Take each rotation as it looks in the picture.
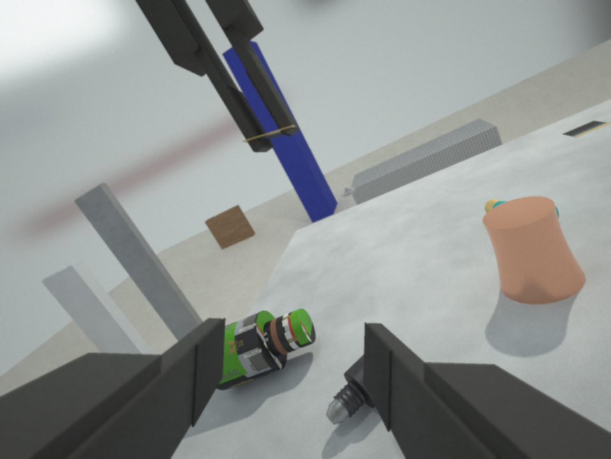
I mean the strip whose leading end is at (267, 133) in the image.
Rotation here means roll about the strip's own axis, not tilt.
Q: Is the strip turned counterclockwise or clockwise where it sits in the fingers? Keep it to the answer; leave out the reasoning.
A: Clockwise
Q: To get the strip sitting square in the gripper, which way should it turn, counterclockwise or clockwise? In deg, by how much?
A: Counterclockwise, 15°
